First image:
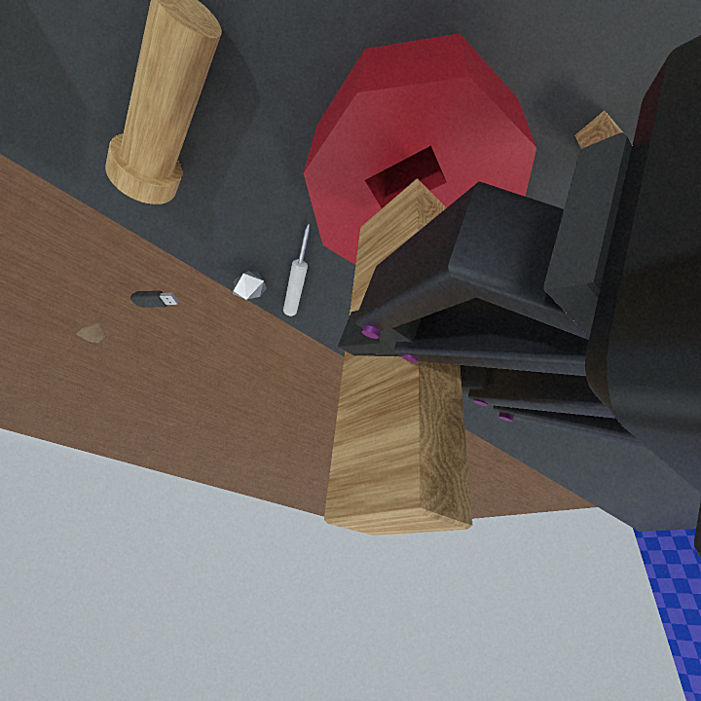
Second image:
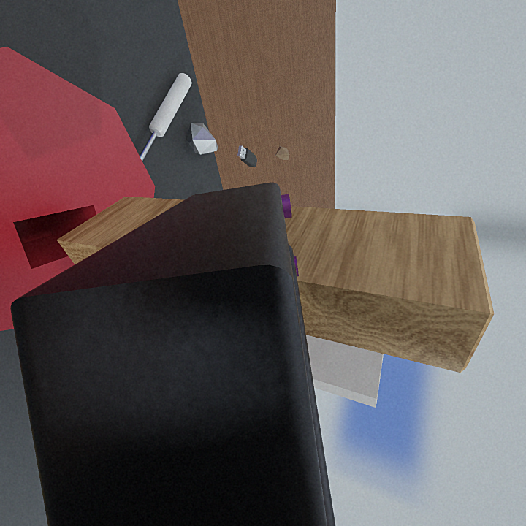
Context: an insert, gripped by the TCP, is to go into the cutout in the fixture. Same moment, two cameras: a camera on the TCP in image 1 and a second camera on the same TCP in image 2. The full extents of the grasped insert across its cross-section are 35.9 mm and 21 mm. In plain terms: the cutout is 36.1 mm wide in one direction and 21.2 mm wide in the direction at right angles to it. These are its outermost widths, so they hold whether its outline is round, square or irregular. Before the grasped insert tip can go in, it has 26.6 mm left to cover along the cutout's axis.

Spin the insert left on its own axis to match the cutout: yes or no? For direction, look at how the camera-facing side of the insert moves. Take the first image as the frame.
no
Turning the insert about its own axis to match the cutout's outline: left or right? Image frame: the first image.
right
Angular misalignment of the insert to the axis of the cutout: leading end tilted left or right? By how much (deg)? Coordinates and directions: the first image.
1° right
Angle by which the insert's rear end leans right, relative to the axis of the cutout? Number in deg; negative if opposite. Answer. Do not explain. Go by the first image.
-1
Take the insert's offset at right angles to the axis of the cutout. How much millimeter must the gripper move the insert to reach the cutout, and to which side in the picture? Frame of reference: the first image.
1.3 mm to the right
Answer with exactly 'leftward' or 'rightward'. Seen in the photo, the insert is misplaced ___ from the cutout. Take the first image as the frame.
leftward
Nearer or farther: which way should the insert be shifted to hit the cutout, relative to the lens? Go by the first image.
Nearer
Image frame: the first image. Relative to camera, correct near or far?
Near
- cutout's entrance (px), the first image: (405, 181)
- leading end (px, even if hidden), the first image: (402, 217)
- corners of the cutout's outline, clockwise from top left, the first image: (364, 180), (431, 145), (446, 182), (383, 211)
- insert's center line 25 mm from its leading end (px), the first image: (401, 252)
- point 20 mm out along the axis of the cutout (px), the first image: (405, 204)
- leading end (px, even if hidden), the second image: (105, 236)
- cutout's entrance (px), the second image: (65, 234)
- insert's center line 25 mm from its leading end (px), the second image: (146, 242)
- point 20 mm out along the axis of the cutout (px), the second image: (92, 238)
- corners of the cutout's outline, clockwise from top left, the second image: (13, 222), (93, 204), (104, 243), (31, 269)
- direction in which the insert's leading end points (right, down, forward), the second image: [-0.91, -0.14, 0.40]
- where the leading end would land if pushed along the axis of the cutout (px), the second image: (68, 230)
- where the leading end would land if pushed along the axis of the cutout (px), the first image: (402, 185)
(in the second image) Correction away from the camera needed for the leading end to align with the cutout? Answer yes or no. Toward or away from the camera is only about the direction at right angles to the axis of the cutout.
no
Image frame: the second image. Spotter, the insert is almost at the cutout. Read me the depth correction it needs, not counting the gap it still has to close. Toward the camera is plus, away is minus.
+1.3 mm
